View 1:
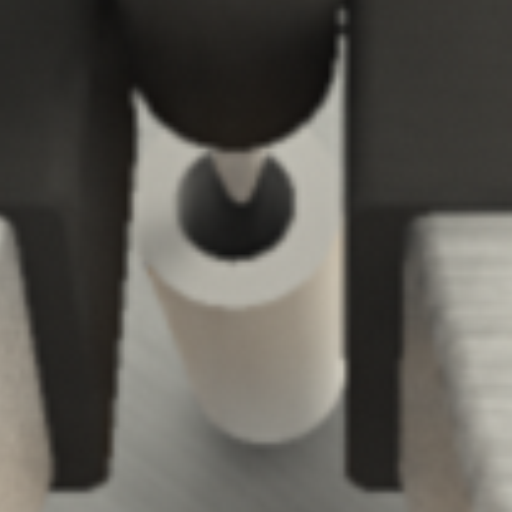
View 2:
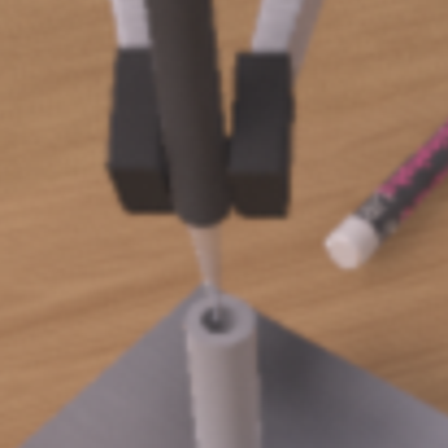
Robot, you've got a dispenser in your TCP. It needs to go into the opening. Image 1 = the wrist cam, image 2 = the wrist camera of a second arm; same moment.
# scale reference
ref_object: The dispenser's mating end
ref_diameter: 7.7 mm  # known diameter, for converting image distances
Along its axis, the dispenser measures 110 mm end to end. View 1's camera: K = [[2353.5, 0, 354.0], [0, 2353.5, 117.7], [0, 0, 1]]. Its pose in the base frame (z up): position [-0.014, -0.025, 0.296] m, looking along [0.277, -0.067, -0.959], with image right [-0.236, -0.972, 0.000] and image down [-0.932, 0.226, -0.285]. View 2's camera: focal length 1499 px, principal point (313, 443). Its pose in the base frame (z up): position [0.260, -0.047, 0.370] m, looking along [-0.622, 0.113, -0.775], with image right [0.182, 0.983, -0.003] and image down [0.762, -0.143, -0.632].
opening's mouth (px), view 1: (235, 203)
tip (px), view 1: (240, 191)
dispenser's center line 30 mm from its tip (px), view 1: (234, 63)
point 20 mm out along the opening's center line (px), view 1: (220, 125)
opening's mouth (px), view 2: (220, 319)
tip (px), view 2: (217, 317)
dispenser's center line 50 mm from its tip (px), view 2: (195, 137)
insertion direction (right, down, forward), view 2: [0.00, 0.63, 0.78]
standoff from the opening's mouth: 1.2 mm
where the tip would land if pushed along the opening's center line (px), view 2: (217, 321)
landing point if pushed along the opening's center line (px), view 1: (241, 195)
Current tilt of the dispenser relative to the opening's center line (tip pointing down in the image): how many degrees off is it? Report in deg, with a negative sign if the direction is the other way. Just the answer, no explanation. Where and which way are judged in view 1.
0
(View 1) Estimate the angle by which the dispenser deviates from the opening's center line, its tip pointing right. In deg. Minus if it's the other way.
-2
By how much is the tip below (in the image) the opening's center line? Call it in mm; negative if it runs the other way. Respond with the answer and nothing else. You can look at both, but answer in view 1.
-0.6
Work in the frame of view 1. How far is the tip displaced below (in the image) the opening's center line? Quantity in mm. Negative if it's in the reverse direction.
-0.6
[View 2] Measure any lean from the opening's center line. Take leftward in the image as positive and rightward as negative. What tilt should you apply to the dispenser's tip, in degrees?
2°
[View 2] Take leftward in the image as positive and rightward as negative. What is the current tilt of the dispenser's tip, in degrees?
-2°
